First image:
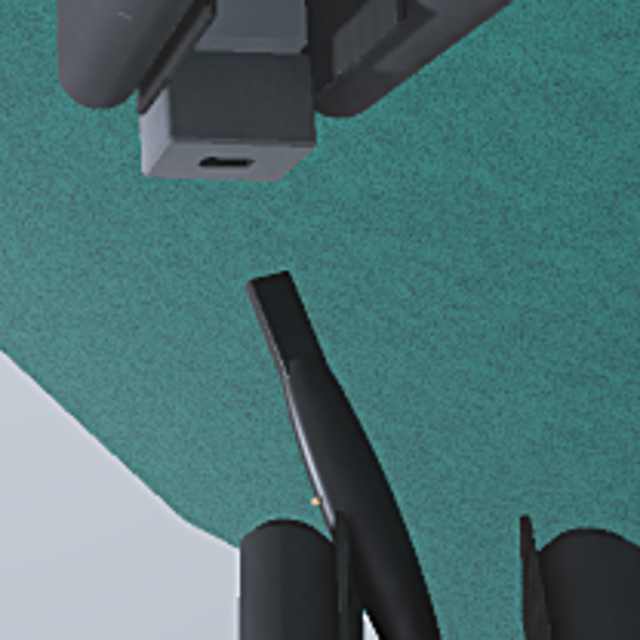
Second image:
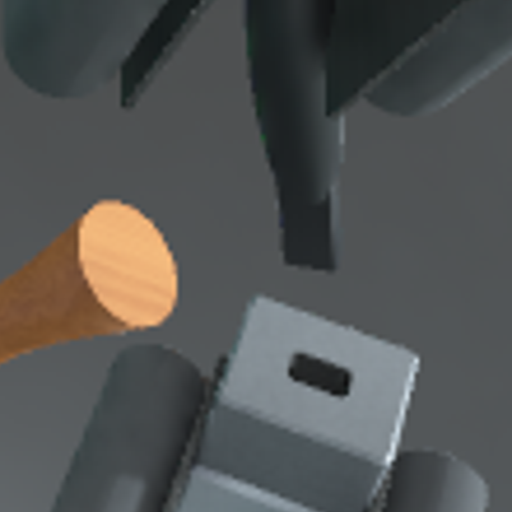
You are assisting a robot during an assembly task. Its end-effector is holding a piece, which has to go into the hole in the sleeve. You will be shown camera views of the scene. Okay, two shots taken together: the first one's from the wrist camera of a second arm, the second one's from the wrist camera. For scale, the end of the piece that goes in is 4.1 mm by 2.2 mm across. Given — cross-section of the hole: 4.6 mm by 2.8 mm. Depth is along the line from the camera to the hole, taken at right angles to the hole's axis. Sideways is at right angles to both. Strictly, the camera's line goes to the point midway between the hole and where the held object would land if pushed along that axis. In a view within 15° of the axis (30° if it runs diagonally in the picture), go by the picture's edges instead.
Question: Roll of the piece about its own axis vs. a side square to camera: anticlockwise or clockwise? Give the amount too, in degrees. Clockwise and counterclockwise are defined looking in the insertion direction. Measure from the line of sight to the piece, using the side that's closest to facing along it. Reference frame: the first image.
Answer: Hard to tell from this view: somewhere between 26° clockwise and 6° anticlockwise. A closer look or another angle would help.
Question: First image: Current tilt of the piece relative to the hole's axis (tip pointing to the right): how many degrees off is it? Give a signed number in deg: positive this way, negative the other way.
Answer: -17
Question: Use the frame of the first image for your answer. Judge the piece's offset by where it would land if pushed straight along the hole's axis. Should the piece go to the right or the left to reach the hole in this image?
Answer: The left
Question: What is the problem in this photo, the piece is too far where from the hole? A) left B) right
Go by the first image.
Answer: B
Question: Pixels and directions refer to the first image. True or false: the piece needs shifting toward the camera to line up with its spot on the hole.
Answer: True
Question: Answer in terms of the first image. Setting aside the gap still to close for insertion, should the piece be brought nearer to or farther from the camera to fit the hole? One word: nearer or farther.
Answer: nearer
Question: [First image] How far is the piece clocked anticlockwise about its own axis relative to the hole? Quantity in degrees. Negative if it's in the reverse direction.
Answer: 1
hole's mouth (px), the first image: (226, 163)
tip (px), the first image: (266, 277)
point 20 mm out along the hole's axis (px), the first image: (238, 379)
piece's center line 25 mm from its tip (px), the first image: (378, 557)
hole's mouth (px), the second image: (319, 374)
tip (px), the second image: (313, 258)
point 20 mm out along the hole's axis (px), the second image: (392, 205)
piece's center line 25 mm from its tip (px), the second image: (291, 15)
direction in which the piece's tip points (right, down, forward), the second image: [0.24, 0.71, 0.66]
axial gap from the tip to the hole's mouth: 10.5 mm
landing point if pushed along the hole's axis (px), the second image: (280, 342)
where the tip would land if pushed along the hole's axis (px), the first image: (258, 169)
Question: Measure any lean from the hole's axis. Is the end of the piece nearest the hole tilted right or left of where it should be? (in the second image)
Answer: right
